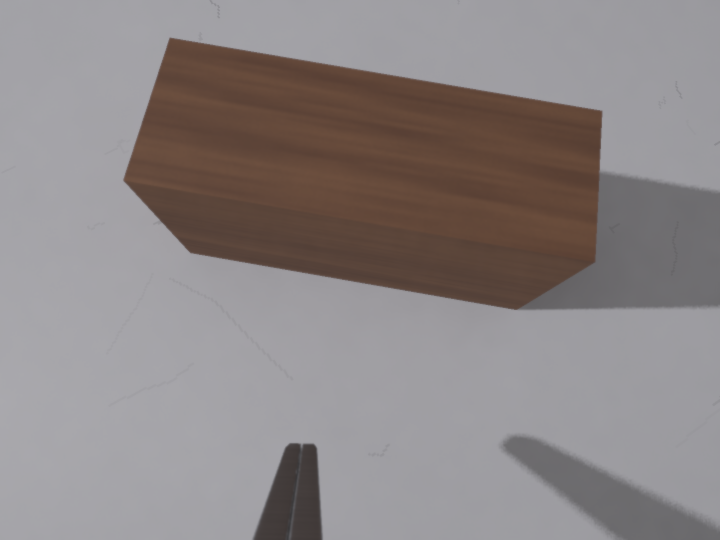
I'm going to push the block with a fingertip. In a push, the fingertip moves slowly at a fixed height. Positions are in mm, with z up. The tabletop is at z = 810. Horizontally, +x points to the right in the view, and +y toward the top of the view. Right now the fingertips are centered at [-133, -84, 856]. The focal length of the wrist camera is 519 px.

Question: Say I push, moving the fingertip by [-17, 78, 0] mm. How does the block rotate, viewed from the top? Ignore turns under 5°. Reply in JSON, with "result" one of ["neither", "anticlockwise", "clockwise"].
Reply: {"result": "clockwise"}
